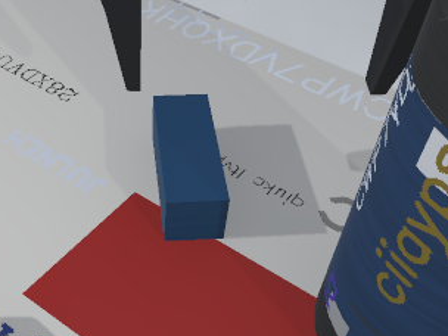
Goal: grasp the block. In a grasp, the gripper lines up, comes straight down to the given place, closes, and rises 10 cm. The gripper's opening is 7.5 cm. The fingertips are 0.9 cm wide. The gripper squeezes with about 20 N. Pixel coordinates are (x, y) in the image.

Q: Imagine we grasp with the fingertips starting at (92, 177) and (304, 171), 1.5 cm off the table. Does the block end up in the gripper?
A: Yes
